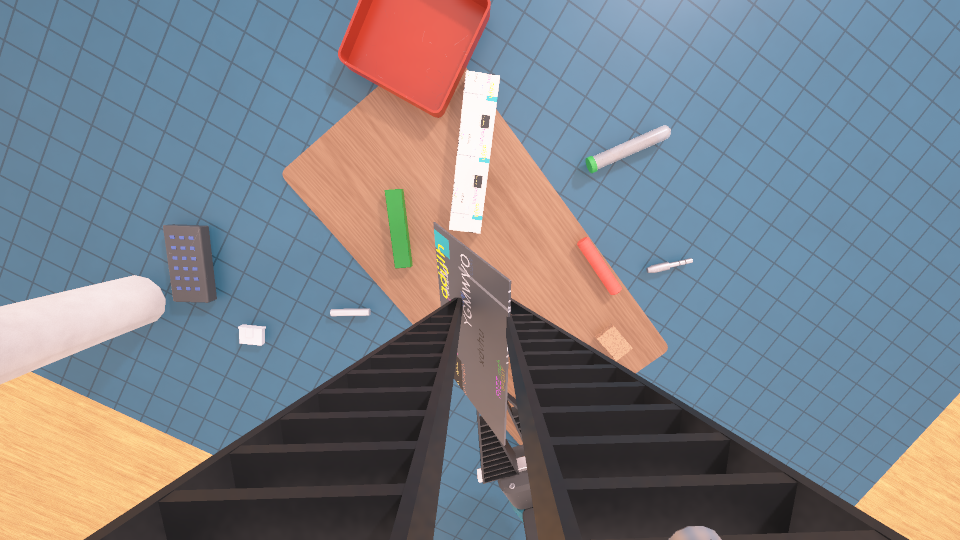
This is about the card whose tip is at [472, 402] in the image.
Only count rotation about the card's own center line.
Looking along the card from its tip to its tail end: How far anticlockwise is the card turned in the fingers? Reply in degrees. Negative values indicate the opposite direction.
-32
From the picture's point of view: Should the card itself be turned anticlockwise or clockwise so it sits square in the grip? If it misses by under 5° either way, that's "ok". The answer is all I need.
clockwise
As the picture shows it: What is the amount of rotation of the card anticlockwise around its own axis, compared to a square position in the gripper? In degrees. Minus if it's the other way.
32
